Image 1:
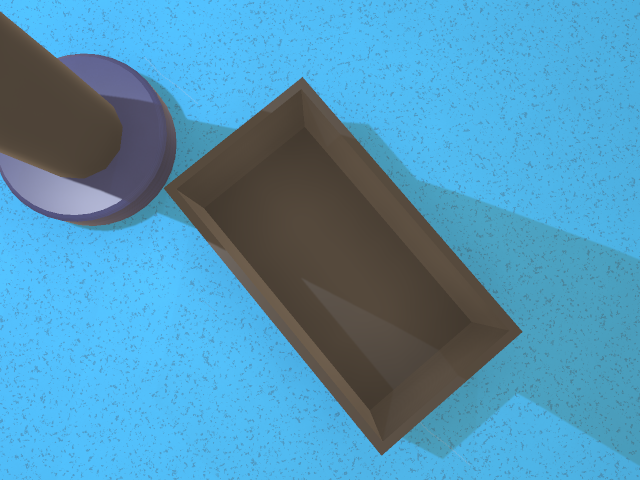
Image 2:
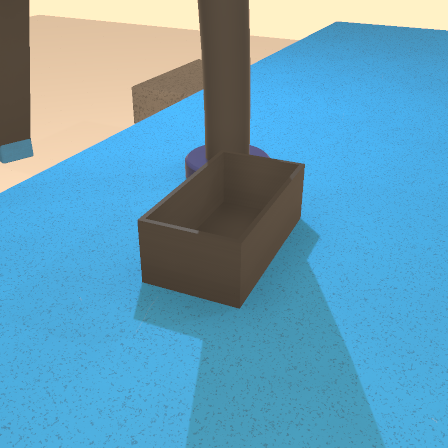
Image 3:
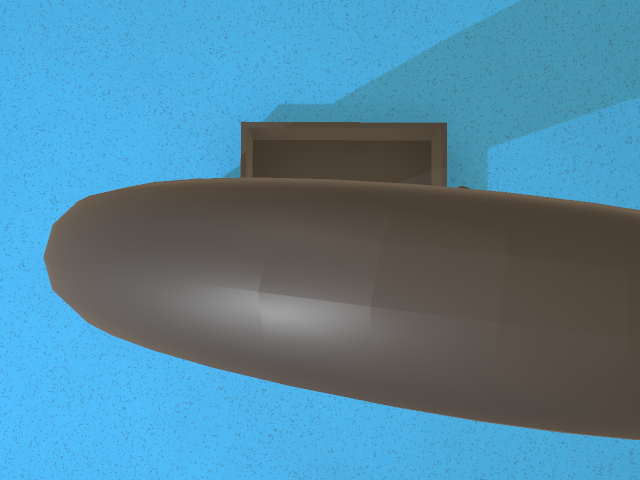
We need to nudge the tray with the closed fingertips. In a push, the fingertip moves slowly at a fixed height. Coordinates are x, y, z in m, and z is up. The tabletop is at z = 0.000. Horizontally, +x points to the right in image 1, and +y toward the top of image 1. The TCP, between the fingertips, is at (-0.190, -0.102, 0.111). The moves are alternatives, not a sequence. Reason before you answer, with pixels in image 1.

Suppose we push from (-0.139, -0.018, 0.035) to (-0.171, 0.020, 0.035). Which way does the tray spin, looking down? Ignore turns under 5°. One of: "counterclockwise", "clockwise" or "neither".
Center of mass: (337, 262)
Path: (470, 415) to (400, 331)
Looking along the push, its line passes 0.001 m right of the center of mass.
That leaves almost no lever to turn it.
Answer: neither

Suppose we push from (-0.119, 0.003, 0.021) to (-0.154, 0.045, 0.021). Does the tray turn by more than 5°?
Center of mass: (337, 262)
Path: (501, 364) to (428, 278)
Looking along the push, its line passes 0.030 m right of the center of mass.
Pushing on the right turns it counterclockwise.
Answer: Yes.

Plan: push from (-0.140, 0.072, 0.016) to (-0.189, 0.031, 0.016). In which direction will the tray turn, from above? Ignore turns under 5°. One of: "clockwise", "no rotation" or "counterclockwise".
Center of mass: (337, 262)
Path: (451, 224) to (356, 305)
Looking along the push, its line passes 0.023 m left of the center of mass.
Pushing on the left turns it clockwise.
Answer: clockwise
